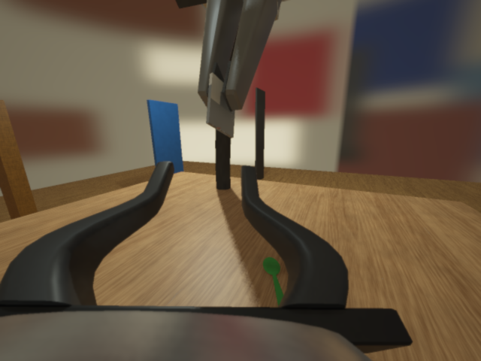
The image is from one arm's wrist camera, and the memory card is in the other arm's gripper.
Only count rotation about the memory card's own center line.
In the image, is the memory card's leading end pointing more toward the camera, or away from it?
toward
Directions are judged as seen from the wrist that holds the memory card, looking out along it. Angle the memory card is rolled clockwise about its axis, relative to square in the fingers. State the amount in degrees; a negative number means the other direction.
19
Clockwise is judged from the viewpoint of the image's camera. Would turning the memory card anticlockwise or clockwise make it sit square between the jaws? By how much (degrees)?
clockwise, 19°
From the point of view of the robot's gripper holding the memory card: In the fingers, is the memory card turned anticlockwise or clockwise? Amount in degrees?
clockwise, 19°
